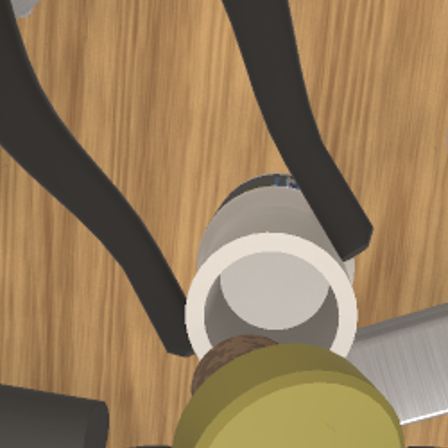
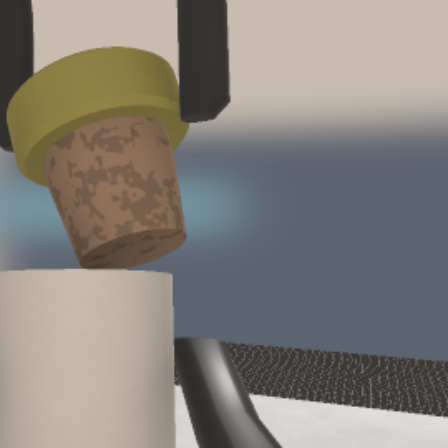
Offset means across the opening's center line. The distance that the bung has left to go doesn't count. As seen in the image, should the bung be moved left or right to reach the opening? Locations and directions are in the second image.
Left
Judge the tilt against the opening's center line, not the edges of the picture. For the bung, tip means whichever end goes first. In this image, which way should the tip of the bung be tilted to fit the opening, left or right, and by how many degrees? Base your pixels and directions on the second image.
Left, 14 degrees
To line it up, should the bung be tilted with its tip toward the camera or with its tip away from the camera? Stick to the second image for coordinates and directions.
Tilt it 13° with its tip away from the camera.
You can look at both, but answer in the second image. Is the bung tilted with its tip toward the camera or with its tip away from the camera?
It's tilted 13° with its tip toward the camera.
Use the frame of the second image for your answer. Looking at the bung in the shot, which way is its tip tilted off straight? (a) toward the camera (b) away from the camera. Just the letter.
a
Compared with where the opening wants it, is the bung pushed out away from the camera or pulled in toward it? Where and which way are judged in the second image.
Pushed out
